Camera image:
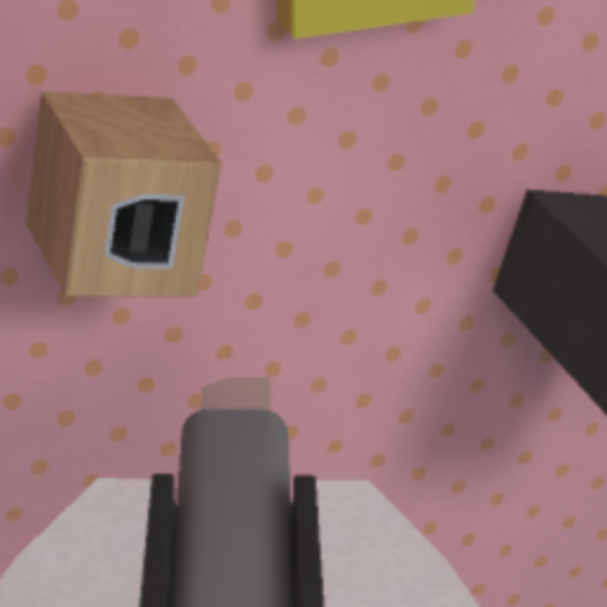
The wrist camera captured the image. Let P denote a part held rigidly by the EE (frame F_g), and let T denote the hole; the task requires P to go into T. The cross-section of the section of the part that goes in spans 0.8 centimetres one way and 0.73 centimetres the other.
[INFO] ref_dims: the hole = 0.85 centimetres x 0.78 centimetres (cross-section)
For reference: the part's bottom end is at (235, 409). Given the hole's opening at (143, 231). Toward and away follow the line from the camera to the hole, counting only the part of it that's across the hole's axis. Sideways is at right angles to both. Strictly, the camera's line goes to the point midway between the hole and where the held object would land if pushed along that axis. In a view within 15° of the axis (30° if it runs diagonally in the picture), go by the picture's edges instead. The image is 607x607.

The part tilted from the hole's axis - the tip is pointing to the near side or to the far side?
far side

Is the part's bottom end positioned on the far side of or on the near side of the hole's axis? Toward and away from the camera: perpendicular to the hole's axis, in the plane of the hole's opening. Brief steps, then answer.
Tip at (235, 409), hole at (143, 231)
Gap along the axis ≈ 36.0 mm
Pushed straight in, it lands at (138, 253)
Its miss has a component of 16.4 px to the far side
Scale that way ≈ 7.05 px/mm
Offset = 16.4 / 7.05 = 2.3 mm
So: far side

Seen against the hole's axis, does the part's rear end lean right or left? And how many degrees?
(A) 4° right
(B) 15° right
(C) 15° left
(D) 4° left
C

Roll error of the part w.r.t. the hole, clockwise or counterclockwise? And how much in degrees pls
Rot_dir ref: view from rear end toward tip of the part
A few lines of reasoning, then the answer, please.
Across its tip, its midline runs from (202, 409) to (269, 409)
Matched to the hole, that would run from (202, 404) to (268, 414)
So it's rolled about 10° counterclockwise
So: 10° counterclockwise

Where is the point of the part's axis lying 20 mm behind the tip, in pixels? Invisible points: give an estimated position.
(234, 505)

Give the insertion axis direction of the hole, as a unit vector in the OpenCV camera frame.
[-0.36, -0.62, 0.70]

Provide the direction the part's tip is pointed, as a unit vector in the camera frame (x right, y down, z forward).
[-0.02, -0.57, 0.82]

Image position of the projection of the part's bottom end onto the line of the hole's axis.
(241, 385)
